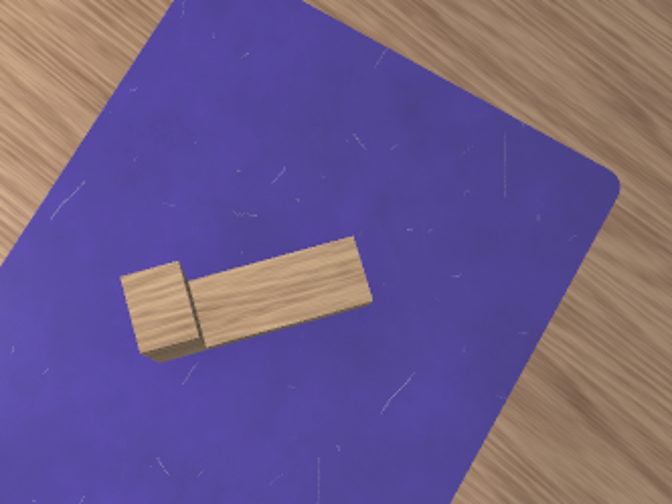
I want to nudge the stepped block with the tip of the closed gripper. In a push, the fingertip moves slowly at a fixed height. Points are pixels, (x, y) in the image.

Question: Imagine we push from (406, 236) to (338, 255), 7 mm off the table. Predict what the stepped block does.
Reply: It slides along with almost no turn.
